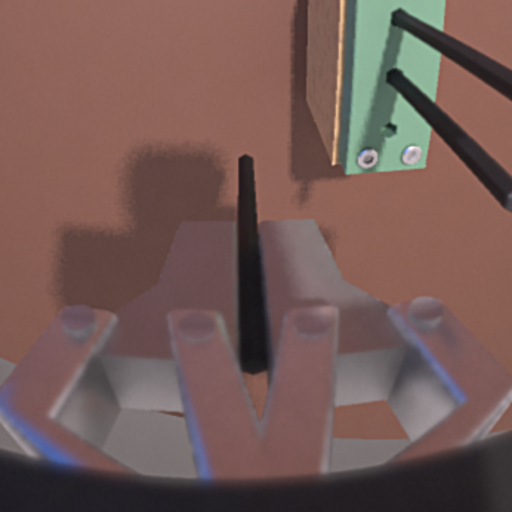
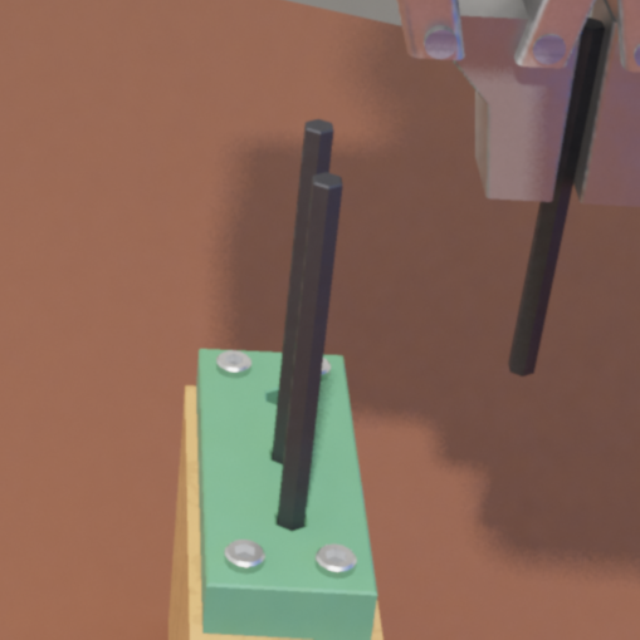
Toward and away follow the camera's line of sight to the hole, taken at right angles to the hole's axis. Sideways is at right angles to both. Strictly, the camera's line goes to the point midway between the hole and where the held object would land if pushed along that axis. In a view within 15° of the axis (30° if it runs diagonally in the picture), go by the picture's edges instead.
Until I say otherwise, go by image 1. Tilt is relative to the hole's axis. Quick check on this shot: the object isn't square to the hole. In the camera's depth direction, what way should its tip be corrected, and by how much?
Toward the camera, 3°
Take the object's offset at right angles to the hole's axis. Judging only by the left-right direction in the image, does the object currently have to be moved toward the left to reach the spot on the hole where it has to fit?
No
